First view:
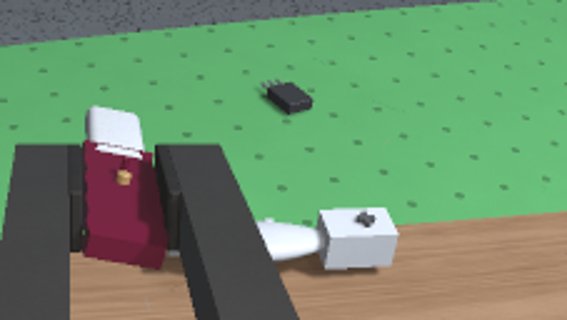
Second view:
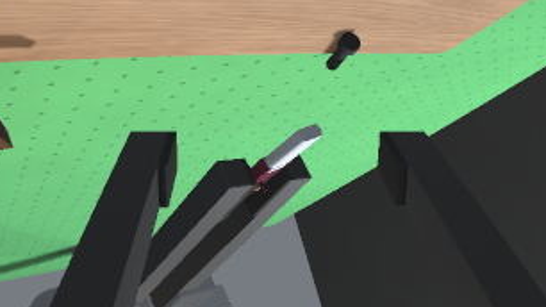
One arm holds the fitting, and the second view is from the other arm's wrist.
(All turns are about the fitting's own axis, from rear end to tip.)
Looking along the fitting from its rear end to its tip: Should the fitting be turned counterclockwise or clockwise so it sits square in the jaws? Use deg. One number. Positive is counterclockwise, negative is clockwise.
11.9
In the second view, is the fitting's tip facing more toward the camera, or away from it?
Toward
